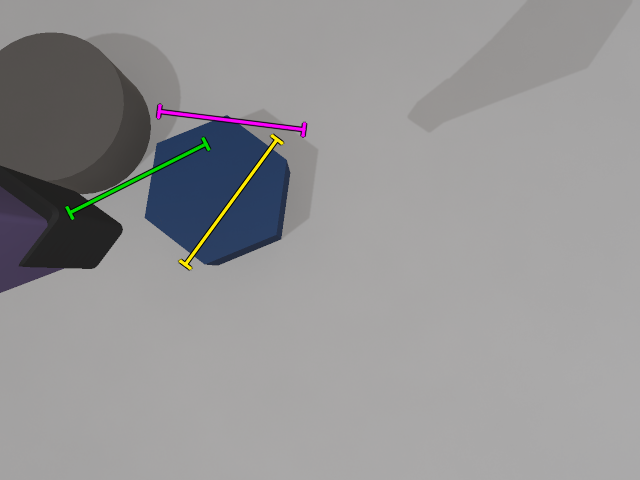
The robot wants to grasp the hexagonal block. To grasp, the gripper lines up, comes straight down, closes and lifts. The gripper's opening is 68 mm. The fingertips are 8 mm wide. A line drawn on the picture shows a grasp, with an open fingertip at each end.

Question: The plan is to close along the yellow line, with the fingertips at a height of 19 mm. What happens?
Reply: It's held firmly, and lifts cleanly.
